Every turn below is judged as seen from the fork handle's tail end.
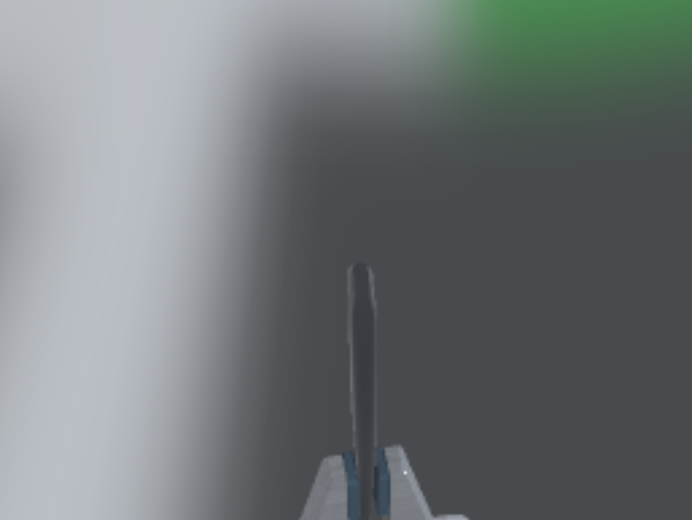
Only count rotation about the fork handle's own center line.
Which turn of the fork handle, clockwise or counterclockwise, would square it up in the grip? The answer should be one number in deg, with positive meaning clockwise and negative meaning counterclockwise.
+5
